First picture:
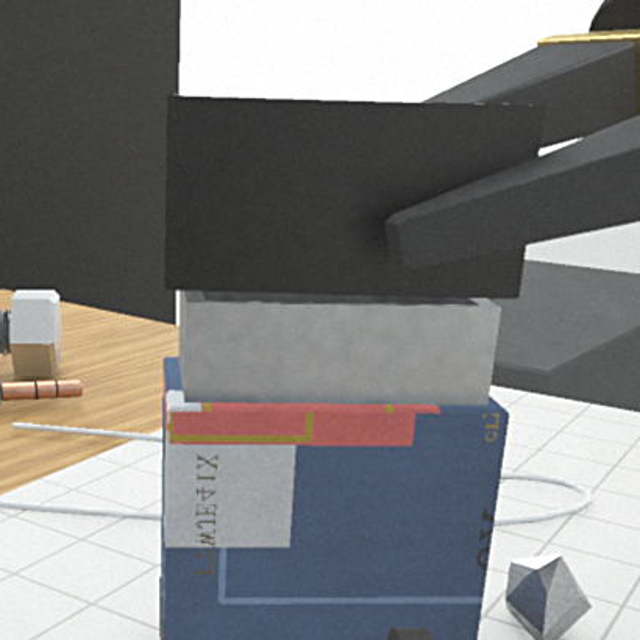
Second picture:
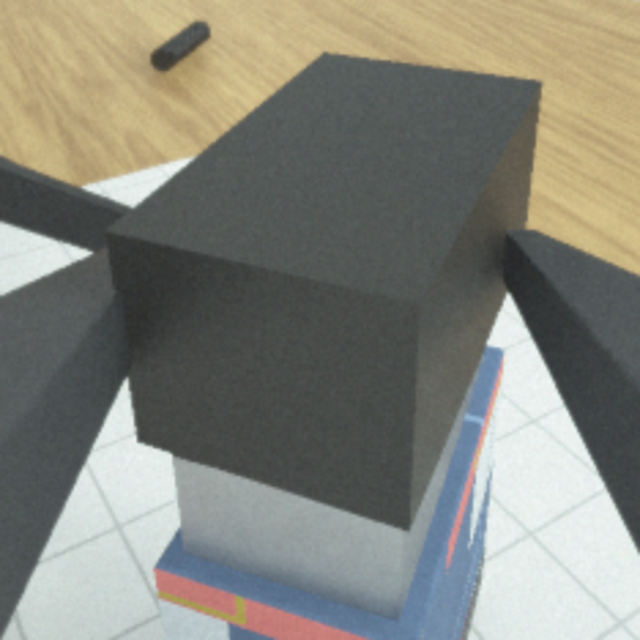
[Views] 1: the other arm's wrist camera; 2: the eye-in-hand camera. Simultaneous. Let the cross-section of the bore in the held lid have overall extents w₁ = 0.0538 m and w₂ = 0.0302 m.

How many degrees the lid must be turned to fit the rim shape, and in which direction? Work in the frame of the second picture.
3° counterclockwise

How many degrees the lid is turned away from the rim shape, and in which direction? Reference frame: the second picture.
3° clockwise

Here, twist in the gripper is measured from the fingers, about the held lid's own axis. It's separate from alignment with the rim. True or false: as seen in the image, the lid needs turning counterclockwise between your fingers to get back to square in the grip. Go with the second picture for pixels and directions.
True

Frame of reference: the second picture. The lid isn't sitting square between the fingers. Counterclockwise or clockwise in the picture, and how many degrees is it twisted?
Clockwise, 23°

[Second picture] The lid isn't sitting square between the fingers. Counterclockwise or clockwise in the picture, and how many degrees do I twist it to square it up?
Counterclockwise, 23°
